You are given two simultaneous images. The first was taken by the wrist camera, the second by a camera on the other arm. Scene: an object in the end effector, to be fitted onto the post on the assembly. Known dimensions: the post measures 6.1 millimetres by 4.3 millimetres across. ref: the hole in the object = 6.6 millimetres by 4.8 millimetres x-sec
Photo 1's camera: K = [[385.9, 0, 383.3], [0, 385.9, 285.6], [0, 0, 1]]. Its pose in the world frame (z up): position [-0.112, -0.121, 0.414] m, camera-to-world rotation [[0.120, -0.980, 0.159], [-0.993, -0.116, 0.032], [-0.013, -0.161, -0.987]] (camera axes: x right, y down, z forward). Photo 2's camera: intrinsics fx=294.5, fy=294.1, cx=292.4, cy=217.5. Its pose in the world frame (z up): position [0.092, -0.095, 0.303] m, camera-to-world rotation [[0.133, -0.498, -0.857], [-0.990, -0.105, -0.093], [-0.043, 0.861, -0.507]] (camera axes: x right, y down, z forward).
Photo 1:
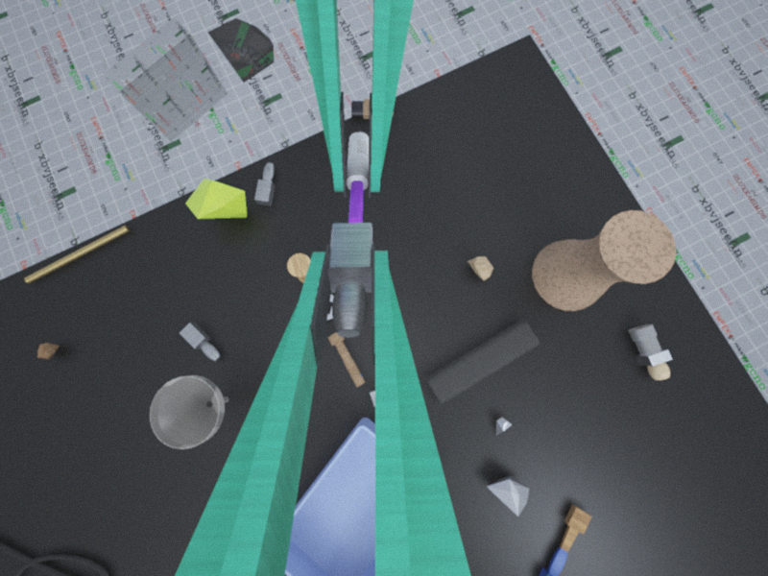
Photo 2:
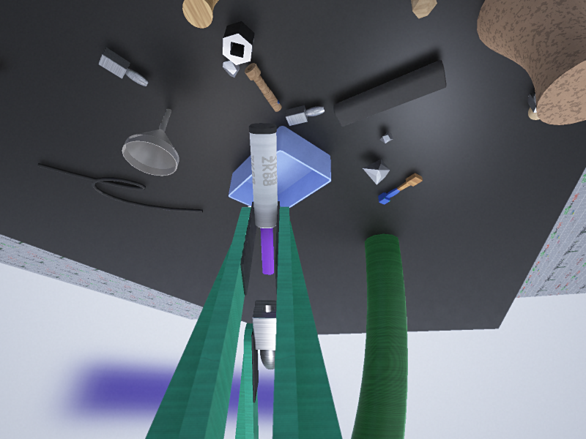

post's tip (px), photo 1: (355, 221)
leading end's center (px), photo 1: (353, 235)
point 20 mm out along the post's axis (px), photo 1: (354, 252)
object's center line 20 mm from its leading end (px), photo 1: (351, 272)
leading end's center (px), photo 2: (268, 308)
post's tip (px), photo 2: (268, 271)
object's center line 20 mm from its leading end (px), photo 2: (269, 334)
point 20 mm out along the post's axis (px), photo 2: (269, 300)
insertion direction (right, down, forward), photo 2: [0.01, -0.89, -0.46]
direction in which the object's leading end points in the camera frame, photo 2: [0.01, -0.89, -0.46]
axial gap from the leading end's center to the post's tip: 18.5 mm
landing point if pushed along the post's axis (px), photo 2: (267, 281)
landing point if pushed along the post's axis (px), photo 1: (354, 207)

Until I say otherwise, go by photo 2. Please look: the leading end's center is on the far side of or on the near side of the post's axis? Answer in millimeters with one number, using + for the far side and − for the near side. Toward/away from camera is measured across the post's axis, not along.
-7.5

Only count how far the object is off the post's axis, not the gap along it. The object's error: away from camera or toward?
Toward the camera.

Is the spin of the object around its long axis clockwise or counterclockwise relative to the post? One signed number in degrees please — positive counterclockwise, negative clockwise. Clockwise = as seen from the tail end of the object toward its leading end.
-3

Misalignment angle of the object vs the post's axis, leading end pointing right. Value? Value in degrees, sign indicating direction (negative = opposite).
0

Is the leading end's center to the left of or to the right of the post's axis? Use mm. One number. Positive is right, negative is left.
-0.9

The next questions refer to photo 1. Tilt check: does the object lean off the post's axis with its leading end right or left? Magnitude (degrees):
0°
